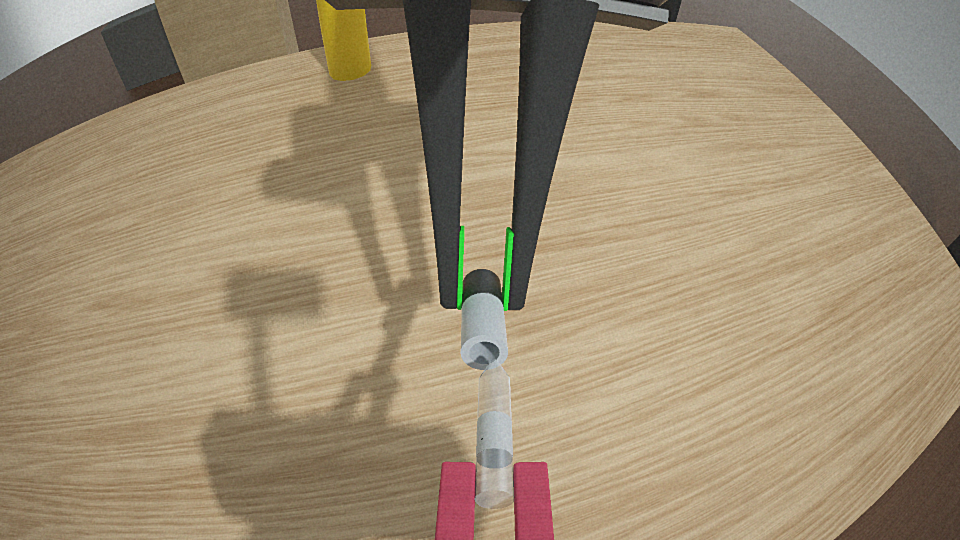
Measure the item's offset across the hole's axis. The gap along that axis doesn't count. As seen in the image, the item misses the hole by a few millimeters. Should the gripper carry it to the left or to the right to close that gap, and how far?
To the left, 3 mm
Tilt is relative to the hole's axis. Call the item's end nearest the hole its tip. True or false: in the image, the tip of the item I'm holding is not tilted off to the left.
True
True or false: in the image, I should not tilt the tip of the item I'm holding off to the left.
False
